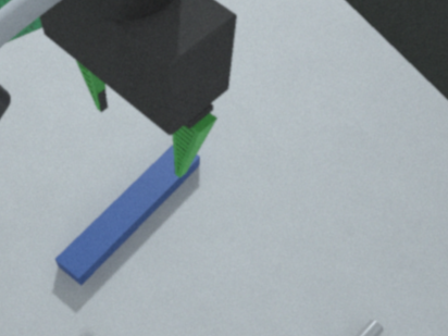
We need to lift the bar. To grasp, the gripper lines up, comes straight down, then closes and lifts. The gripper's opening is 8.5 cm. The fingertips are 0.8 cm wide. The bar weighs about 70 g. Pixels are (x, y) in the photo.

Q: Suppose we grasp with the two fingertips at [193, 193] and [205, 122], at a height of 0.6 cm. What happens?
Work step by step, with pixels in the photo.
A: Way in: clear.
The fingers overlap it by 1.0 cm from their tips.
They only catch its edge, so the first finger pushes it aside.
Answer: A finger catches its edge, and pushes it aside.
